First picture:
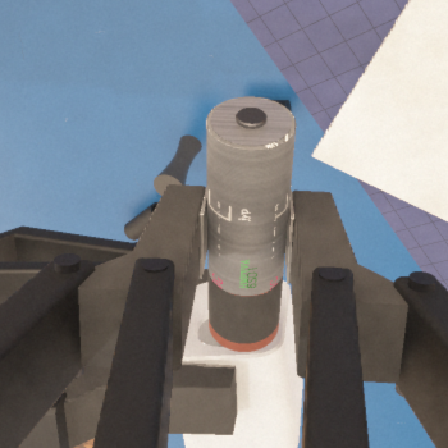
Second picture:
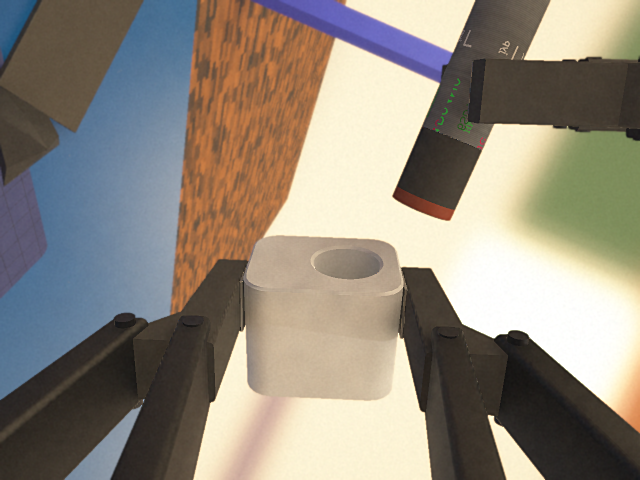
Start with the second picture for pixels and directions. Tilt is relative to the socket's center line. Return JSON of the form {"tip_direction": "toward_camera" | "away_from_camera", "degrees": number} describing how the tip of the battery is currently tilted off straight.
{"tip_direction": "toward_camera", "degrees": 14.0}
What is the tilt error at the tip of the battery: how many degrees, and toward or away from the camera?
14.0° toward the camera
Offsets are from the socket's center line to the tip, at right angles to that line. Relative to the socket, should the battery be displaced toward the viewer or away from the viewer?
Toward the viewer
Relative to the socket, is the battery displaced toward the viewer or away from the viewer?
Away from the viewer
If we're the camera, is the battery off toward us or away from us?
away from us
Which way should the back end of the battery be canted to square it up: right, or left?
It should be canted left.
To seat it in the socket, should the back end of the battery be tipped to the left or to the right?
left
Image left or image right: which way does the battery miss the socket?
Image right
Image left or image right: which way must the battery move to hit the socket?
Image left
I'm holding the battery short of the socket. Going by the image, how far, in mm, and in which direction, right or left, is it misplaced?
20 mm, right
